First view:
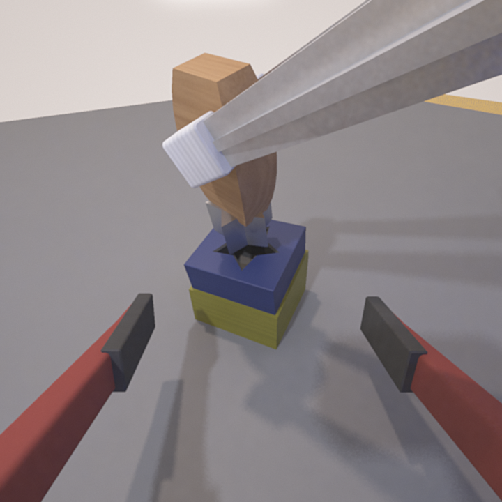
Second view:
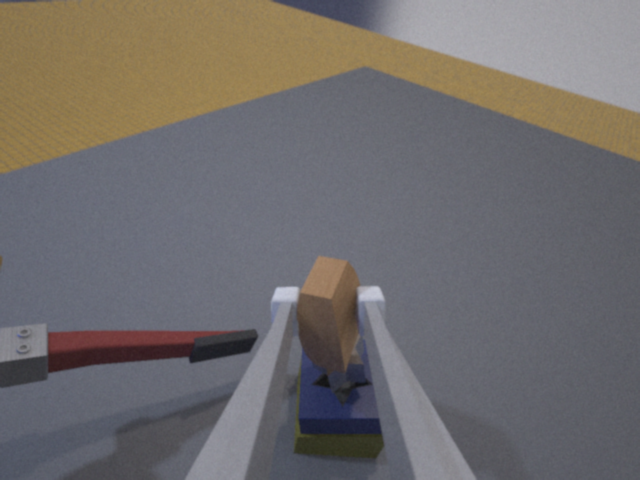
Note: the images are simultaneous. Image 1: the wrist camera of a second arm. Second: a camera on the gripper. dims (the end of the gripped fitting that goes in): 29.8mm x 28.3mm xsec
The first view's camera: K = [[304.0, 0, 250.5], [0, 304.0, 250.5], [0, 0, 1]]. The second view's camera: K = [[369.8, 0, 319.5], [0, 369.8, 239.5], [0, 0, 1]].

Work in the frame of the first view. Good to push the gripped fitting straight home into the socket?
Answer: No. Swing the gripped fitting's rear end 2° right and 6° farther from the camera, pivoting on its tip. Roll it 20° counterclockwise, as seen from its rear end. Then slide it straight in.
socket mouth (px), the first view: (246, 244)
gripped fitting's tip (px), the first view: (245, 232)
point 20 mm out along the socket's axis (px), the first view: (241, 213)
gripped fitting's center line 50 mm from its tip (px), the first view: (225, 140)
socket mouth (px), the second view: (341, 375)
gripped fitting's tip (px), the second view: (341, 367)
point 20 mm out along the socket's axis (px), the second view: (342, 355)
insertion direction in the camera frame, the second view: [0.02, 0.76, 0.65]
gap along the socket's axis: 8.2 mm
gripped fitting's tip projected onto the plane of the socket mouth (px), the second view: (341, 375)
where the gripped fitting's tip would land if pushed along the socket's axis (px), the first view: (247, 244)
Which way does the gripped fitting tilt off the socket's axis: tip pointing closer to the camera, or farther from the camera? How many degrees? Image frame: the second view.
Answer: farther, 2°
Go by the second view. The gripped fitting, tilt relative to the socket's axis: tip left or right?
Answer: right
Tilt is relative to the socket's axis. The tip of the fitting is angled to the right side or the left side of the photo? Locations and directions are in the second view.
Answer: It is angled to the right side.
